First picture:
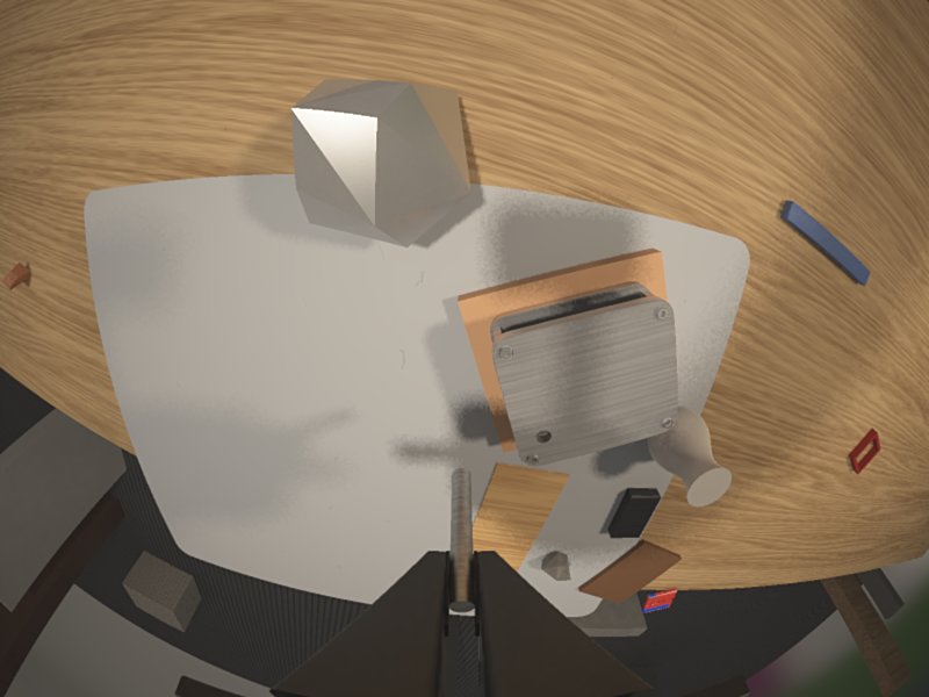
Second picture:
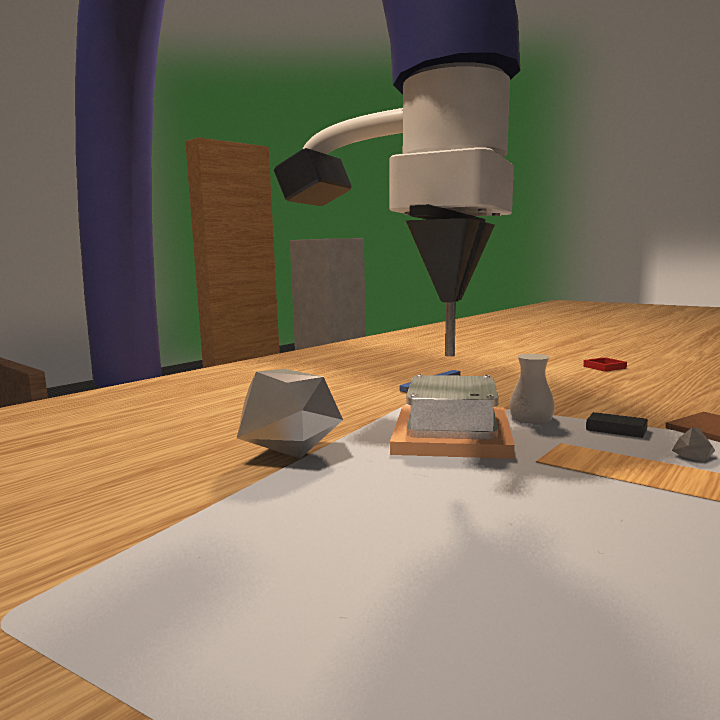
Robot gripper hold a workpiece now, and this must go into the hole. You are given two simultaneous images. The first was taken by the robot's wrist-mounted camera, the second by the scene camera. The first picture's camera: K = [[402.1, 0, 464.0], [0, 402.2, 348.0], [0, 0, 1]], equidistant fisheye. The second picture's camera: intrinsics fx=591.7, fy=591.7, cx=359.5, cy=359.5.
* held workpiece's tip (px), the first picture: (461, 474)
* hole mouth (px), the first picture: (543, 436)
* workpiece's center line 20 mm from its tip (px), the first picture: (461, 519)
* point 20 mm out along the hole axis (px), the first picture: (550, 468)
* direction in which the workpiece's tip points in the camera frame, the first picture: [-0.01, -0.41, 0.91]
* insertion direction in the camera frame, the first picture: [0.03, -0.40, 0.92]
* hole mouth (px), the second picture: (474, 394)
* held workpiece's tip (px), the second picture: (449, 355)
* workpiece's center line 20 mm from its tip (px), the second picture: (450, 324)
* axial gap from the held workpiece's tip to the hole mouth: 32.5 mm
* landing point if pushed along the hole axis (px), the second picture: (449, 405)
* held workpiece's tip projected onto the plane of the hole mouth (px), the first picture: (464, 420)
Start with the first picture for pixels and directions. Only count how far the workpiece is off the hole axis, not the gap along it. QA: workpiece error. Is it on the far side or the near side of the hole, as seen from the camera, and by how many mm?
Near side, 12.1 mm
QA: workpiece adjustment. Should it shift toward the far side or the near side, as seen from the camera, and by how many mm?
Far side, 12.1 mm
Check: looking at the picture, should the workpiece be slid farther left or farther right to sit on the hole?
Farther right
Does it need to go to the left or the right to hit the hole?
right
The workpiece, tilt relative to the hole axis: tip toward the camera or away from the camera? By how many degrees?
1 degree toward
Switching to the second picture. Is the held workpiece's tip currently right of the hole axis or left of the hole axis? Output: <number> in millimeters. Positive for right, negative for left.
-16.3
